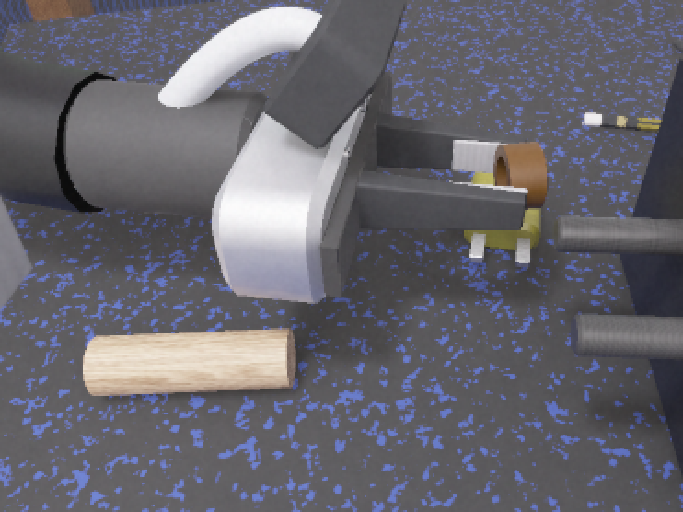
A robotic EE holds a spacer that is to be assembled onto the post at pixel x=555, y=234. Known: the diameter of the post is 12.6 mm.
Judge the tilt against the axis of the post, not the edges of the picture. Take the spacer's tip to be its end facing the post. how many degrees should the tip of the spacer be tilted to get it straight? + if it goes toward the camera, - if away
+8°
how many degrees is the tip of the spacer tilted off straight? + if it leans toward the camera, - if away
-8°
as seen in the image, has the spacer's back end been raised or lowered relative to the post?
it's been lowered.
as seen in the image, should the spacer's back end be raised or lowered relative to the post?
it should be raised.
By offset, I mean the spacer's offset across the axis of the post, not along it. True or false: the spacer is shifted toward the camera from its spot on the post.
False
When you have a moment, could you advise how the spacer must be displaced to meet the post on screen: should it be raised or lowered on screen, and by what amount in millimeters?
Lowered, 21.4 mm
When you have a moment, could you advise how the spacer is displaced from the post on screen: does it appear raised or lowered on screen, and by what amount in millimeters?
Raised, 21.4 mm
